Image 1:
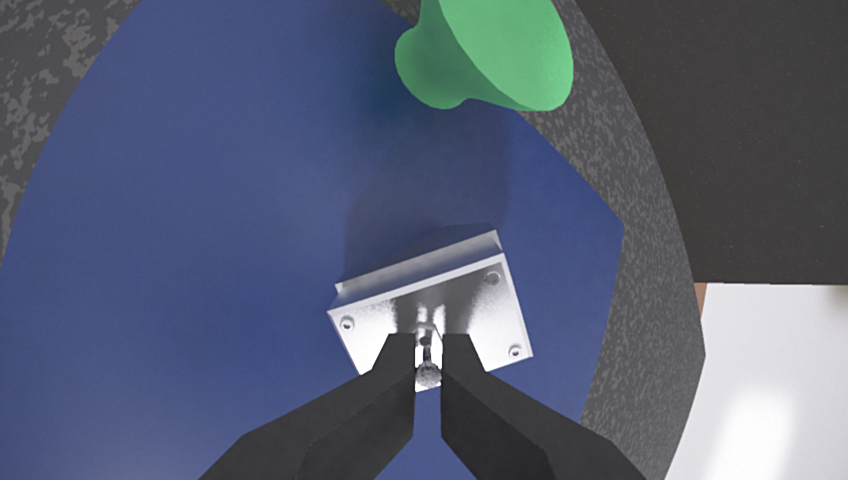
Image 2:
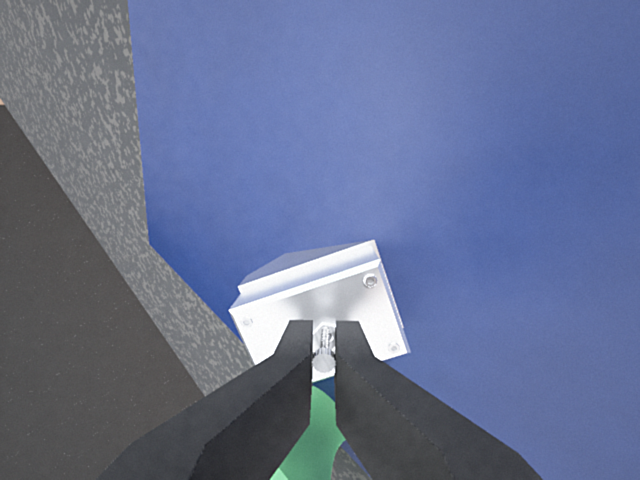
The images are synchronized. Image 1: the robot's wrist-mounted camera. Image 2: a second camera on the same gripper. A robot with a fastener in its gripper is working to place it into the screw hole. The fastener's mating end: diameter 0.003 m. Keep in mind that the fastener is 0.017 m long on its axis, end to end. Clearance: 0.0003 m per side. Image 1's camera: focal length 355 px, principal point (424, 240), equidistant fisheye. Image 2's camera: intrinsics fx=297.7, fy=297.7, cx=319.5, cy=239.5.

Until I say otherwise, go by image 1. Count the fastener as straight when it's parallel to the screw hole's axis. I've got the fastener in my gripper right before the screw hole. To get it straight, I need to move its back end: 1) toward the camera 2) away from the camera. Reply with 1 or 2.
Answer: 2
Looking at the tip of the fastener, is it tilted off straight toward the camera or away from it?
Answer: Away
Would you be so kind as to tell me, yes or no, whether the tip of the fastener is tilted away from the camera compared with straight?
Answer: Yes
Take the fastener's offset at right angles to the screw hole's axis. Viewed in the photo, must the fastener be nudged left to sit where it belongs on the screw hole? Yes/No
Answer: Yes
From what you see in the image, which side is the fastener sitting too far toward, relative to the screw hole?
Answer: The right
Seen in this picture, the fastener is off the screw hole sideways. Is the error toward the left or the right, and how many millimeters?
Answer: Toward the right, 0.6 mm
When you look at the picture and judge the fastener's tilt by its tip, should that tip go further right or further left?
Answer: The tip should go further right.
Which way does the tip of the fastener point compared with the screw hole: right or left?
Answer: Left
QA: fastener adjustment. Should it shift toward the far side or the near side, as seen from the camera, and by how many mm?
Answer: Near side, 2.8 mm
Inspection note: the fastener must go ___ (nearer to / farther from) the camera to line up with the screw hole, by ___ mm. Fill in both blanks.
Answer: Nearer to, 2.8 mm
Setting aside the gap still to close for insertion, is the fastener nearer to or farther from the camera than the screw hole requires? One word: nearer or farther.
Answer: farther
